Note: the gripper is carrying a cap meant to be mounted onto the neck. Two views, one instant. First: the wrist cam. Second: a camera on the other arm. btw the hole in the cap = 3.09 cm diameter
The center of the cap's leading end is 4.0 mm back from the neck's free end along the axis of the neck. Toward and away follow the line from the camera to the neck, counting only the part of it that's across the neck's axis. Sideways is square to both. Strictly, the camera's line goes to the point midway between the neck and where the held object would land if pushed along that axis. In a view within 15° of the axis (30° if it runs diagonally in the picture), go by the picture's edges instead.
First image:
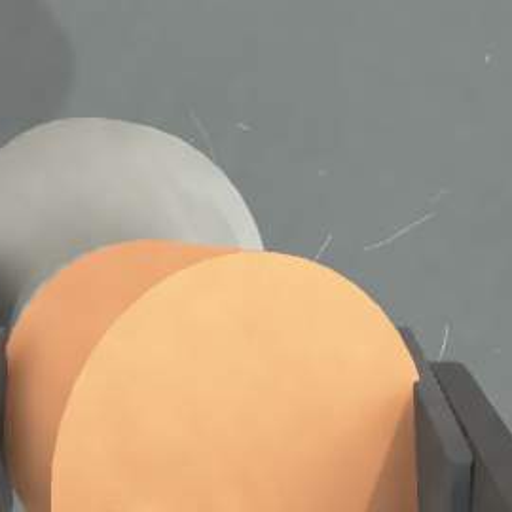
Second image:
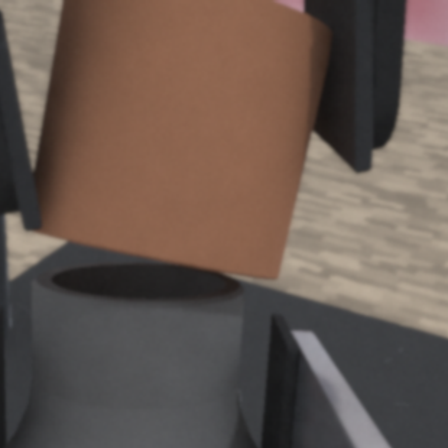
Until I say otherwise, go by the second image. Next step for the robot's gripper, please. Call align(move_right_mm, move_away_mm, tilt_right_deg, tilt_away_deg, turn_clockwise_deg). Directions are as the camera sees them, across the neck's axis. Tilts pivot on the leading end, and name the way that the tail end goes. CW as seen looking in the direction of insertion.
align(-1.6, 1.7, -10, -7, 0)
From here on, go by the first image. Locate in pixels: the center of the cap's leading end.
[145, 392]
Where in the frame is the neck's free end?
[130, 366]
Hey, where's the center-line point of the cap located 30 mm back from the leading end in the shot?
[254, 462]
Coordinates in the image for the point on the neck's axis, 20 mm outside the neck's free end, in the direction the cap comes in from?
[152, 425]
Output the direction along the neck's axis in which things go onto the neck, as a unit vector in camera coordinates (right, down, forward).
[-0.18, 0.06, 0.98]
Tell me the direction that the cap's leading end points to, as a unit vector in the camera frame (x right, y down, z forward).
[-0.36, 0.16, 0.92]
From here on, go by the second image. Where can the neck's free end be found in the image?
[138, 280]
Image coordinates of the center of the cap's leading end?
[151, 253]
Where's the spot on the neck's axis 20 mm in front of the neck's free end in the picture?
[142, 127]
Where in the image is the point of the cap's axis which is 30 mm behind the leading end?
[198, 18]
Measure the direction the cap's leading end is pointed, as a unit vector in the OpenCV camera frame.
[-0.19, 0.96, 0.22]
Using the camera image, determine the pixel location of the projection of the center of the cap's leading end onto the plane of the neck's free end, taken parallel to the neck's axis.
[150, 283]
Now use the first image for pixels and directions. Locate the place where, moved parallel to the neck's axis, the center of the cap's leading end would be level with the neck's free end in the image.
[141, 382]
